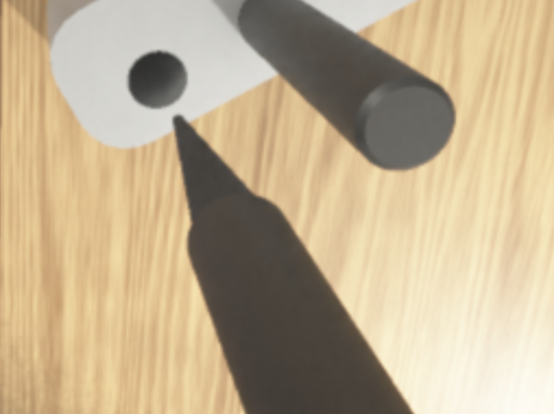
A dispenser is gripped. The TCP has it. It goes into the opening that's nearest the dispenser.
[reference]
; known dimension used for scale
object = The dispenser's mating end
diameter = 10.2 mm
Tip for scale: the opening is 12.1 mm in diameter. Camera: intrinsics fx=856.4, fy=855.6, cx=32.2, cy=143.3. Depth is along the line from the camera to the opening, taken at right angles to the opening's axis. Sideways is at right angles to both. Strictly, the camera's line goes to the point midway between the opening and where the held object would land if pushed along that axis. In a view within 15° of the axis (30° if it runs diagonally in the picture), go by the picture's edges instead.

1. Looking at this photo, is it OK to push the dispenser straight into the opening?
Yes. It's lined up and straight, so slide it straight in.

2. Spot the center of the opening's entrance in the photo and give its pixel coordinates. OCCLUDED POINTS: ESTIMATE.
(157, 80)

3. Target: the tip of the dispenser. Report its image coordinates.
(178, 119)

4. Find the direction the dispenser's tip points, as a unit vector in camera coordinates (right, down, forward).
[0.01, -0.34, 0.94]

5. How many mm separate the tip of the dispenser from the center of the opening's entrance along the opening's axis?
26 mm

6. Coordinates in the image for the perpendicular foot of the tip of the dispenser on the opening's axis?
(178, 121)

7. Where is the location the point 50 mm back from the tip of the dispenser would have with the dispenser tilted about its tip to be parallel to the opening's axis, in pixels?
(247, 255)

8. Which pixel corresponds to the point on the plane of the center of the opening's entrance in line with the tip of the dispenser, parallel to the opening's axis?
(157, 78)
